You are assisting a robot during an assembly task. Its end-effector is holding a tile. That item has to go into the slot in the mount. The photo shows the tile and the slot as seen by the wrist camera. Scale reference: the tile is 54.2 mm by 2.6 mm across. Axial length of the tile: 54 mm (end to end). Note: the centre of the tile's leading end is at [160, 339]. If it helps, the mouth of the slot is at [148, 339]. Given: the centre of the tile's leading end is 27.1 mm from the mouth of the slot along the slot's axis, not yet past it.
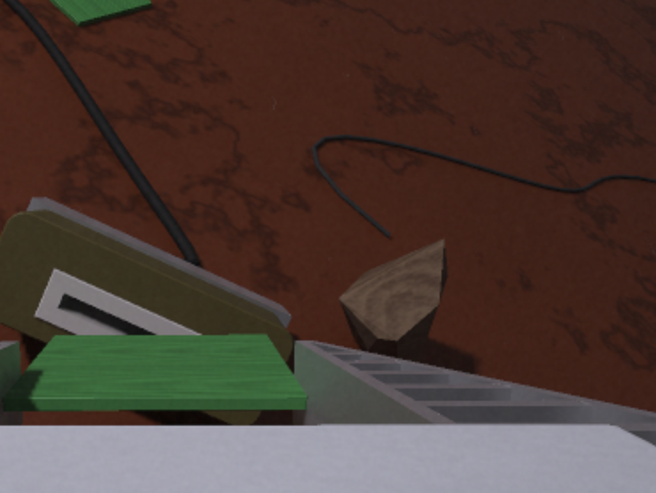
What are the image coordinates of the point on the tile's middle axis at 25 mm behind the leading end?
[158, 363]
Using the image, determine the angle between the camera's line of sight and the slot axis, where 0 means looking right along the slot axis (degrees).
13
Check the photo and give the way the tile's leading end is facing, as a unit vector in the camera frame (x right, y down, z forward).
[0.00, -0.21, 0.98]
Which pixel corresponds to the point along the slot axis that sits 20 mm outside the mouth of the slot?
[144, 355]
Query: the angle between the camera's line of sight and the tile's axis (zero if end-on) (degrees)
12
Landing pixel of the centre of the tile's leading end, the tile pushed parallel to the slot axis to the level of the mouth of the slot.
[163, 320]
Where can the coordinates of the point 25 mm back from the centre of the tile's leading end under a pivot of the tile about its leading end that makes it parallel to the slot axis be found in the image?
[157, 364]
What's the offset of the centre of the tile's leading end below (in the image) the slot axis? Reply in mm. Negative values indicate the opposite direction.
-5.9
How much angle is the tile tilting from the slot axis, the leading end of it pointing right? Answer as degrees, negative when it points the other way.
-1
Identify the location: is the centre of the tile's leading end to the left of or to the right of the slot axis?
right
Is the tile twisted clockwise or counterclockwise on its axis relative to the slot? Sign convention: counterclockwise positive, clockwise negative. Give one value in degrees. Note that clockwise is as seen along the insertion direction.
25
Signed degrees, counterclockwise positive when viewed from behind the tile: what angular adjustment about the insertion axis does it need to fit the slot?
-25
